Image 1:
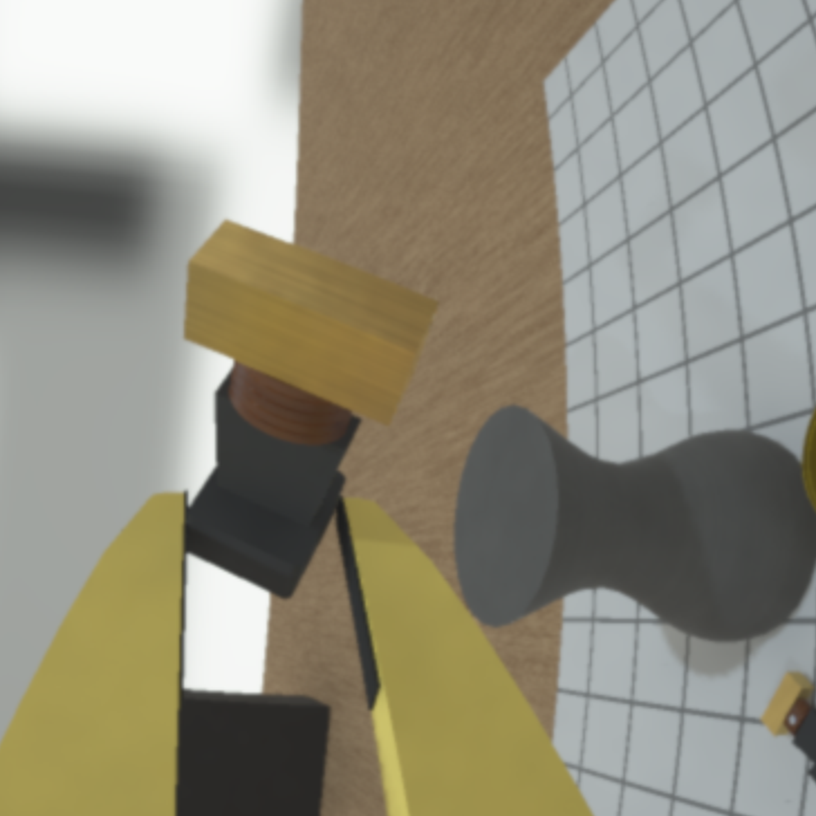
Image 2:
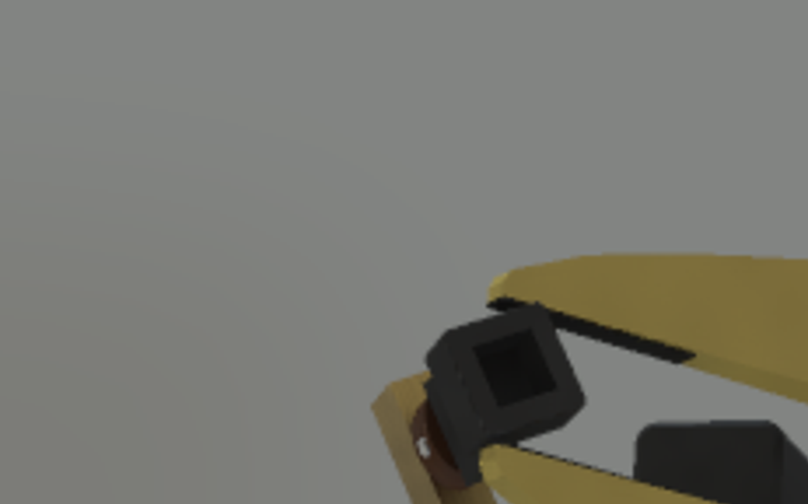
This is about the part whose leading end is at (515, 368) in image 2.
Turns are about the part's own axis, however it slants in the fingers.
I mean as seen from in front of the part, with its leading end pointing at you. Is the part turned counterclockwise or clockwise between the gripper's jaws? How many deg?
Counterclockwise, 26.8 degrees
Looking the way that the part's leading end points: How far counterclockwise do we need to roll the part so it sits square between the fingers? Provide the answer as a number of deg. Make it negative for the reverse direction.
26.8
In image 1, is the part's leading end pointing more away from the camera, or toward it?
Away
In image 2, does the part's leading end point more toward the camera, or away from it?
Toward
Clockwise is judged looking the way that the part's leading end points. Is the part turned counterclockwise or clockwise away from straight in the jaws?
Clockwise
